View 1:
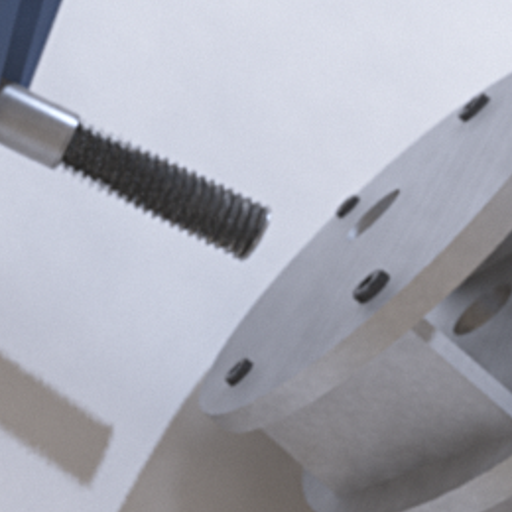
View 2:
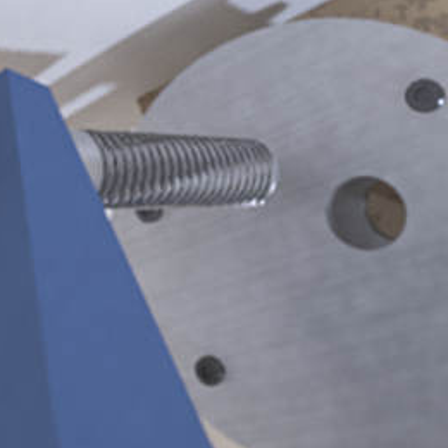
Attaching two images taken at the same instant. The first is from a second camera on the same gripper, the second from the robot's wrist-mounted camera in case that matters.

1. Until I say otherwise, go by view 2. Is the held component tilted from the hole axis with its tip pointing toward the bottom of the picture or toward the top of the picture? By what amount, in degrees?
1.3° down

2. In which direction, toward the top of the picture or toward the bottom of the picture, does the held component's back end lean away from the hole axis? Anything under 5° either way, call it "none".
none

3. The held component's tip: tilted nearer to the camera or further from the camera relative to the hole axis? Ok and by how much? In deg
16.2° nearer

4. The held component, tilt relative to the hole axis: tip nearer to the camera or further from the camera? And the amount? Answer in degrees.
16.2° nearer

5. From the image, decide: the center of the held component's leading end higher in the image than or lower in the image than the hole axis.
higher

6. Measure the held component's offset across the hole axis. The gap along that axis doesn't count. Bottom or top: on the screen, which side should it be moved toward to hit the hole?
bottom

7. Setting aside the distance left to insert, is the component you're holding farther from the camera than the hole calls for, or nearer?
Farther

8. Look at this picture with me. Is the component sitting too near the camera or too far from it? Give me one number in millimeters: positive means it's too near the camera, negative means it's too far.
-12 mm
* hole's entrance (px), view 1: (372, 215)
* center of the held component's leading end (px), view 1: (256, 235)
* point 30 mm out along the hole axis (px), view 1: (224, 88)
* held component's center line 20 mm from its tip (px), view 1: (142, 179)
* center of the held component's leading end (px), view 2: (249, 172)
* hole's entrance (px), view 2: (364, 212)
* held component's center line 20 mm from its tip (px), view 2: (152, 170)
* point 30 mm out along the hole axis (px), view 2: (298, 221)
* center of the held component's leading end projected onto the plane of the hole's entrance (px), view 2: (275, 173)
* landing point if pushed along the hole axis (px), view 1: (308, 280)
